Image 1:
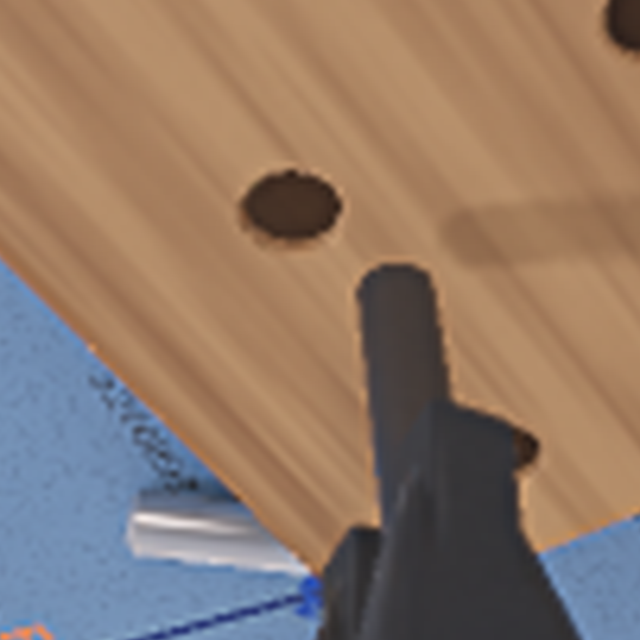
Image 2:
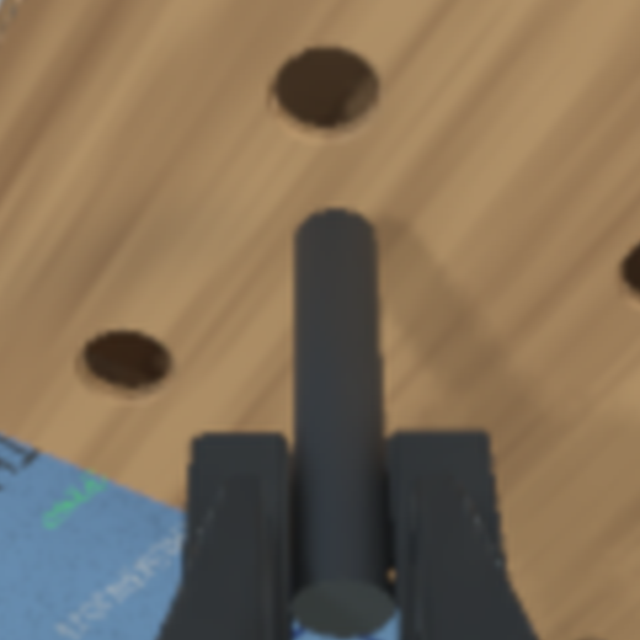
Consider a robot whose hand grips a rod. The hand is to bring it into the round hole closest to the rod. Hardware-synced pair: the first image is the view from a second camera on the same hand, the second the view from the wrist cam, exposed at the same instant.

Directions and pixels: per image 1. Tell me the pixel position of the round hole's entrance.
(292, 214)
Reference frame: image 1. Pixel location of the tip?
(395, 292)
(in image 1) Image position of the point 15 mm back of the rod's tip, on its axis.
(411, 407)
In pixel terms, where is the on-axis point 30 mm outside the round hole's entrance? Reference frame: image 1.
(274, 432)
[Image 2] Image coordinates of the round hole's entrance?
(326, 96)
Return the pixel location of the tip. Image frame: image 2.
(335, 238)
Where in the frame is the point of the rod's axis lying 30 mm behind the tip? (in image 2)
(340, 513)
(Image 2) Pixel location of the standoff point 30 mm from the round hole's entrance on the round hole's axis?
(329, 317)
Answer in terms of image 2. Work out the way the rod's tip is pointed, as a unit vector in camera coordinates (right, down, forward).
[0.06, -0.67, 0.74]
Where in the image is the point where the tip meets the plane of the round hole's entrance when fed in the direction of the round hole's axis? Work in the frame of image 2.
(334, 191)
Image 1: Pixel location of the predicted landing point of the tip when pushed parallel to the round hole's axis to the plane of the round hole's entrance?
(395, 246)
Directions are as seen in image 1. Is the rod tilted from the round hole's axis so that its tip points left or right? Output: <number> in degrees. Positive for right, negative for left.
-5
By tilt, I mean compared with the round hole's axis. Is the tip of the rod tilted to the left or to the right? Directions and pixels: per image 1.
The tip is tilted to the left.
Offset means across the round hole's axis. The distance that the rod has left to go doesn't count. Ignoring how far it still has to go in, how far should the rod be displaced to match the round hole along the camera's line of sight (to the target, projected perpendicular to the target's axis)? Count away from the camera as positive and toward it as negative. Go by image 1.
-3.4 mm
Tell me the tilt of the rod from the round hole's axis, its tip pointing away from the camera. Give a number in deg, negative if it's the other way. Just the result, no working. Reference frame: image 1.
-2
